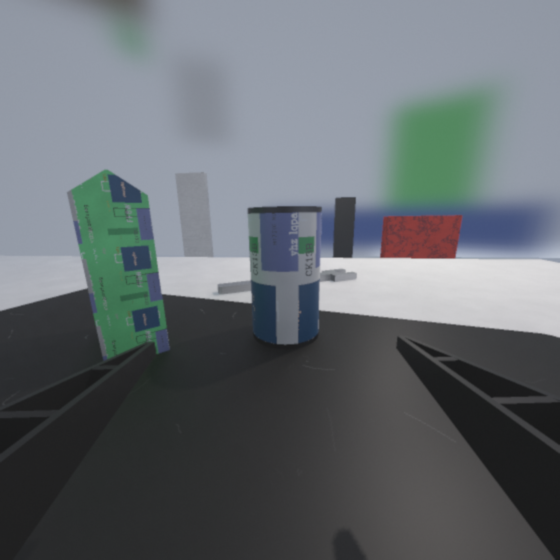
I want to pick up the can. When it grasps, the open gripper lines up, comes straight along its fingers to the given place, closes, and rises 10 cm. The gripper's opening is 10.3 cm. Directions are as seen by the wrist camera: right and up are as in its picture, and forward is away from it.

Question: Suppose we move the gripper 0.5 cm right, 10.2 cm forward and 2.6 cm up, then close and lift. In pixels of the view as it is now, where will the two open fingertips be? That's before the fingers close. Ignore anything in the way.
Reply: [223, 282] and [345, 280]

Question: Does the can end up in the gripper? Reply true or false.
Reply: false

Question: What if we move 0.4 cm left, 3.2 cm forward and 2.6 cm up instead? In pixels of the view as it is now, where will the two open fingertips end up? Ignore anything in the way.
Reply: [178, 285] and [362, 281]

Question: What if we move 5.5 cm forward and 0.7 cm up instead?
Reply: [198, 313] and [356, 310]

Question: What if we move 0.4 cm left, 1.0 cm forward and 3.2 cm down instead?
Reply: [158, 410] and [378, 403]

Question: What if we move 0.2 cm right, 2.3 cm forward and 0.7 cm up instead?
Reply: [181, 322] and [378, 318]

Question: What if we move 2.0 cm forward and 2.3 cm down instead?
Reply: [175, 382] and [378, 377]

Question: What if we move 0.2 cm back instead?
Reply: [152, 349] and [398, 343]
